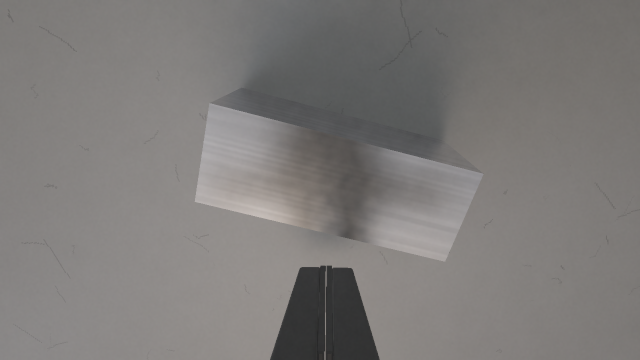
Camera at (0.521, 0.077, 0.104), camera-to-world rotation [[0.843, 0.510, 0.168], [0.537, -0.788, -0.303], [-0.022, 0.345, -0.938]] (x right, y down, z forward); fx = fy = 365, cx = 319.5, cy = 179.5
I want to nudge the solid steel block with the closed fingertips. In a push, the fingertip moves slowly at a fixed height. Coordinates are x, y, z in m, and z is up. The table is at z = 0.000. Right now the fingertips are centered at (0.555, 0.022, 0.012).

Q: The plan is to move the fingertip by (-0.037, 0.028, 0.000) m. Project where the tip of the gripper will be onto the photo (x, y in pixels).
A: (263, 134)

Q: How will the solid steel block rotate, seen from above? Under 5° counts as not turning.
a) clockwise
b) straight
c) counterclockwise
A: a
